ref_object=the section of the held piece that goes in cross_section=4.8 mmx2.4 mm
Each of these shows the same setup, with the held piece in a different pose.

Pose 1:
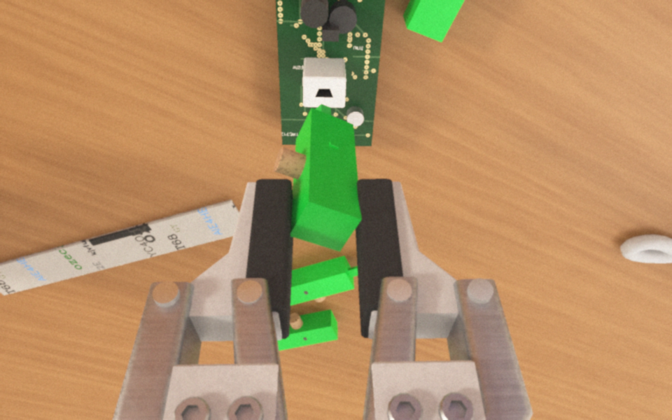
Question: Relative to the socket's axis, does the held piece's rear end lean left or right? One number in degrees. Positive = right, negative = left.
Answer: 0
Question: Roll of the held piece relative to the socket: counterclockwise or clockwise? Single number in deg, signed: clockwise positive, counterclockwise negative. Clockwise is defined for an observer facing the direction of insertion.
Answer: 23
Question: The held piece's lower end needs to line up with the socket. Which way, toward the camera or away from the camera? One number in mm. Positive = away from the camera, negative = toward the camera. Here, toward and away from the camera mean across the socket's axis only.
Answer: 0.2
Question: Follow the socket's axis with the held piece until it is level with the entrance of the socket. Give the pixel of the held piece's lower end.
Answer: (324, 92)

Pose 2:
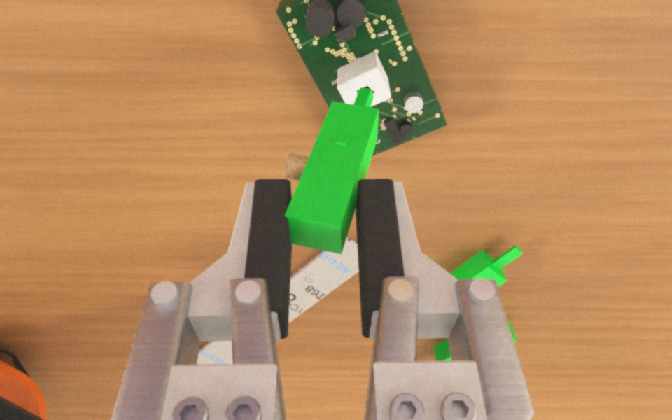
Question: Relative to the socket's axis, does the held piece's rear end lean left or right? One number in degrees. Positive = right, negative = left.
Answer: -16
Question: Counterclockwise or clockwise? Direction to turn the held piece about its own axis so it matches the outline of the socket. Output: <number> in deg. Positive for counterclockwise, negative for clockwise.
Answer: 27
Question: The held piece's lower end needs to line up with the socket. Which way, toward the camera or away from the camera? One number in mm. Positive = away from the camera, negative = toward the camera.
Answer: 2.7
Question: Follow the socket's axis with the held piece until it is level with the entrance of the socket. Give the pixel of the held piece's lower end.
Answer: (365, 83)

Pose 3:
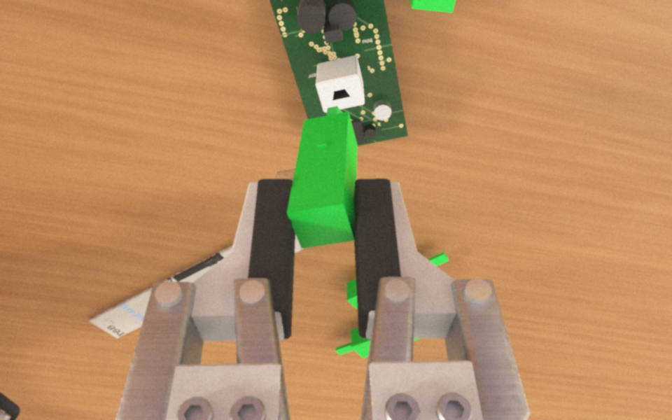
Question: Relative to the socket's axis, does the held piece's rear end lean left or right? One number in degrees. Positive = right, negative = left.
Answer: -2
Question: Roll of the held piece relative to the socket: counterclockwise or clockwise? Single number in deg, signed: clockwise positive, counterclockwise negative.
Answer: 0
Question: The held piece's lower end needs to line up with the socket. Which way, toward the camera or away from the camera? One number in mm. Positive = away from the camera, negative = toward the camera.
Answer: -1.1
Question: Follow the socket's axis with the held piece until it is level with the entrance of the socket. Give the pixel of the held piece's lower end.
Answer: (333, 97)

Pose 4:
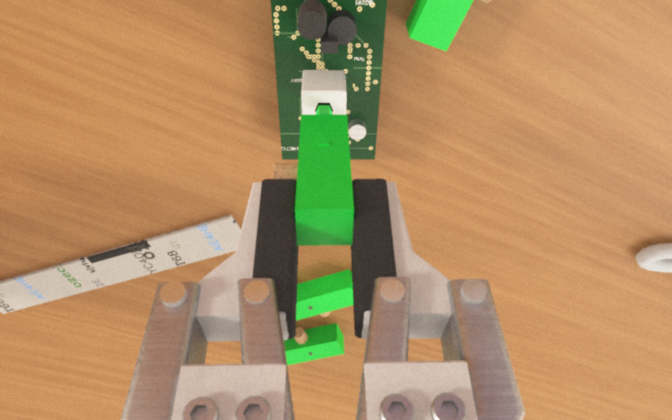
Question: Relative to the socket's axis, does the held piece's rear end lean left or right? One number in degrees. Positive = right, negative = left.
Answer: 0
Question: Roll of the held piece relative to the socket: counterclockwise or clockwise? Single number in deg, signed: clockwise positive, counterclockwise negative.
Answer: 0
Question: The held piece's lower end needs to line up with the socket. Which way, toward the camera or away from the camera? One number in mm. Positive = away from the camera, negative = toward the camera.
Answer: 0.0
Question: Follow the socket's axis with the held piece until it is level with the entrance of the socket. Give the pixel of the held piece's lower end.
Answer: (324, 107)

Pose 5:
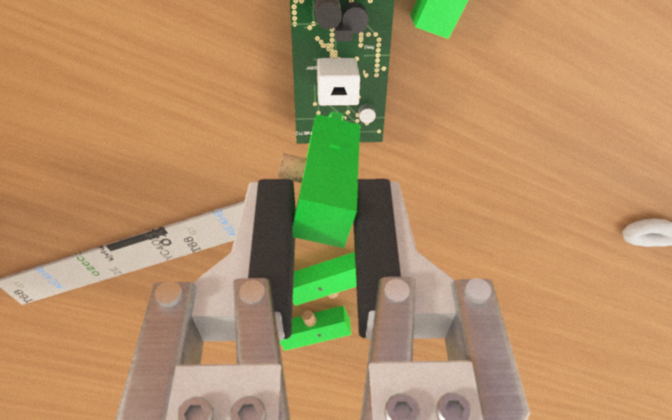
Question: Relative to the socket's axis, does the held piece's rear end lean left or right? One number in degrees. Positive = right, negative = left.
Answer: -6
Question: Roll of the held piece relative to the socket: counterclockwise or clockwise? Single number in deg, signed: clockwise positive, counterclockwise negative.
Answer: 12
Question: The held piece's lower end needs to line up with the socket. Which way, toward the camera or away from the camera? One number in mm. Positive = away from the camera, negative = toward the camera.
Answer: 0.6
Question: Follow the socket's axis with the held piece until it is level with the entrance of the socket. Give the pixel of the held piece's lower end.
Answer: (333, 90)

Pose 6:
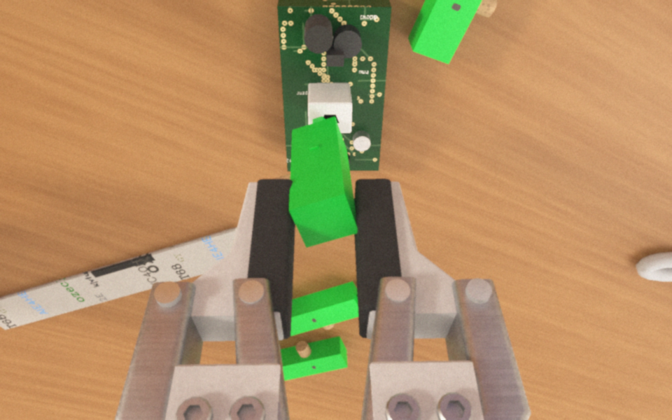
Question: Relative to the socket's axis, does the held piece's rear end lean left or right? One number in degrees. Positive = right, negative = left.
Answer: 1
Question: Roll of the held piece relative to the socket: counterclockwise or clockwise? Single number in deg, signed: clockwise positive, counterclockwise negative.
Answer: -18
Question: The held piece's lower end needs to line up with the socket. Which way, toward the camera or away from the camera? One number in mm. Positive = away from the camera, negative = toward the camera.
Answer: 0.0
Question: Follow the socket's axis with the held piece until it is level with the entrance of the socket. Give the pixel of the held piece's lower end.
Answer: (318, 119)

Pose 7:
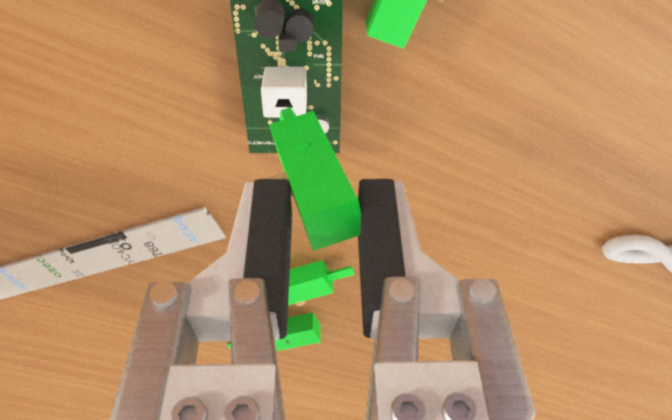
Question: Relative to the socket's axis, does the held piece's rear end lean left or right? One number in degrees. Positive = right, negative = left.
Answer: 15
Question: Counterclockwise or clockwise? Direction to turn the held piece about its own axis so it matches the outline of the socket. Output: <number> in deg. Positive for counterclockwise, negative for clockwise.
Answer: -10
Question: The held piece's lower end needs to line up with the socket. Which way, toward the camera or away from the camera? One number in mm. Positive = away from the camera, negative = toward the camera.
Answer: 1.6
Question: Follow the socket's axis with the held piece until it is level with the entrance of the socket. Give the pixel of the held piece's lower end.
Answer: (287, 98)
